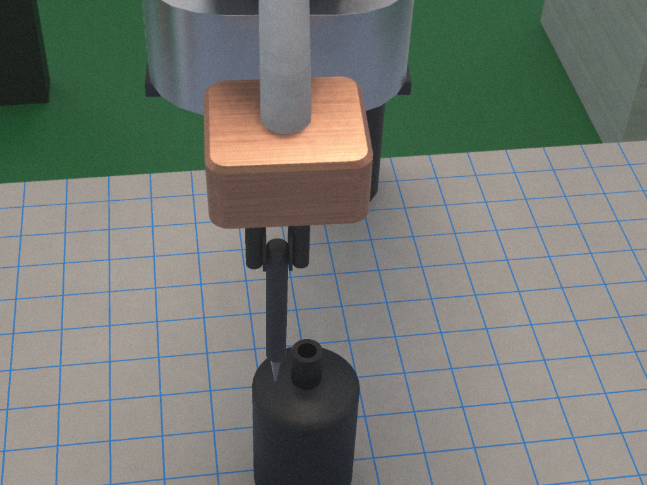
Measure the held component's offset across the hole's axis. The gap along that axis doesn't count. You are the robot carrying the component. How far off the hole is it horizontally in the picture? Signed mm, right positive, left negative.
-15.1 mm
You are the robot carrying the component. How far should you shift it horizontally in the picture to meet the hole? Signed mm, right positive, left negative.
+15.1 mm
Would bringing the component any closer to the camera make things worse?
Yes
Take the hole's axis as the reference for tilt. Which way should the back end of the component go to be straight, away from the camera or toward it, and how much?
Away from the camera, 6 degrees.
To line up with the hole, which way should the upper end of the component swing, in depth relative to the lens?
Away from the lens
